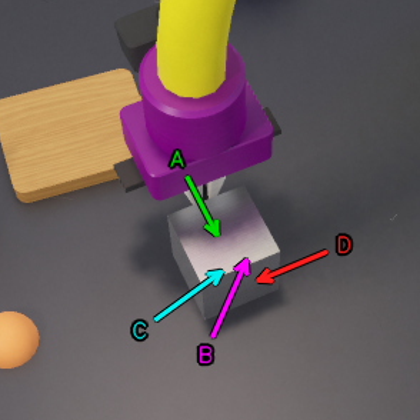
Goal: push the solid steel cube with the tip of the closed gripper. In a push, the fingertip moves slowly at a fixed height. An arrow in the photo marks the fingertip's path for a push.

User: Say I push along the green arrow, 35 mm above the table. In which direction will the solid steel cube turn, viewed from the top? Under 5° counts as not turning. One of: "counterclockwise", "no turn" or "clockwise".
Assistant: no turn
